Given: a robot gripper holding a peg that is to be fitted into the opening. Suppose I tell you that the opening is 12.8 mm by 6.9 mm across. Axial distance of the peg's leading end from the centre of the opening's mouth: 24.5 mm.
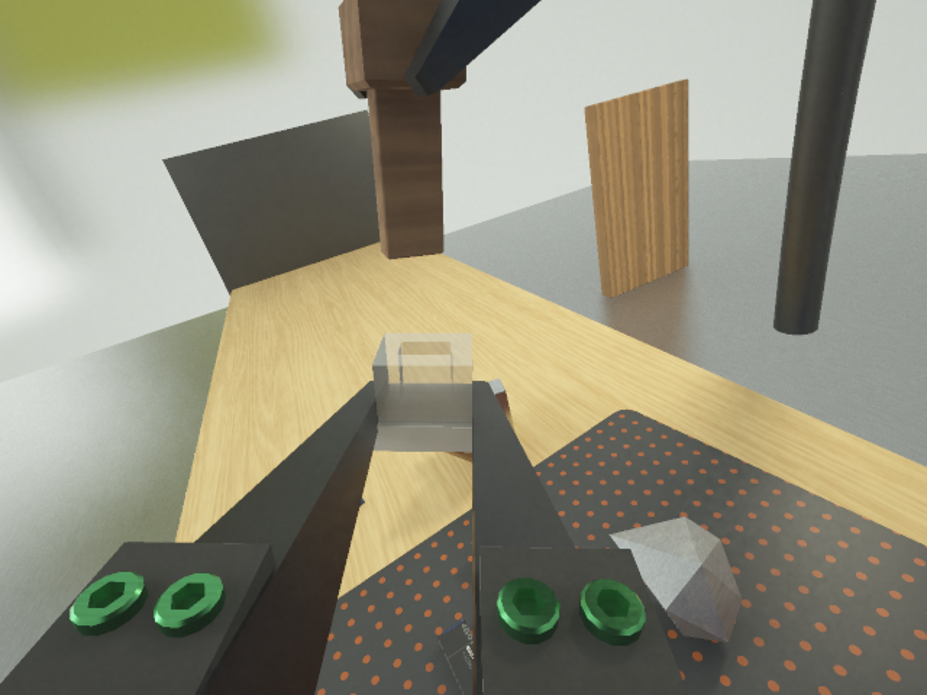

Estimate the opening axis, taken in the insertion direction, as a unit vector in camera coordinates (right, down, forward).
[0.01, 0.88, 0.47]
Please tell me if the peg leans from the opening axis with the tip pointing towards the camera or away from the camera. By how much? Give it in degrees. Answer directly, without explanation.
0 degrees
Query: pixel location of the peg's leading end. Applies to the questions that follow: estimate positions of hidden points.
(412, 253)
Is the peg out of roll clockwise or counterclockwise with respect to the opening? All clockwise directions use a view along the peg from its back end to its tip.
Counterclockwise
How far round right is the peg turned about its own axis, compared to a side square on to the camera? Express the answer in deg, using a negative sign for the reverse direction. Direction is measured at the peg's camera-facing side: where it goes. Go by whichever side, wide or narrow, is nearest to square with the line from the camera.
16
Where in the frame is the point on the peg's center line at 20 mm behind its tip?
(406, 149)
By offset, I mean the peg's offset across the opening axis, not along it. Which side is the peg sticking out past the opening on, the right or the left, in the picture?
left
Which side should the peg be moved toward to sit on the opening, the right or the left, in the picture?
right
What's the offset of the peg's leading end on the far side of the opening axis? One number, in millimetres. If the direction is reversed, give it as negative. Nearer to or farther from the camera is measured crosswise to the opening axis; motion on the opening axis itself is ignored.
-3.4
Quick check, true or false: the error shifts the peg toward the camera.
True
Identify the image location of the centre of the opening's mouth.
(425, 348)
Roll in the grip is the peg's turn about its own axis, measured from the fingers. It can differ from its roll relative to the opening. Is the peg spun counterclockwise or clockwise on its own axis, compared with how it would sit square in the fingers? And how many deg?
14 degrees clockwise
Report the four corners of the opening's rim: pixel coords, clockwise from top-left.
(401, 341), (452, 341), (451, 355), (397, 354)
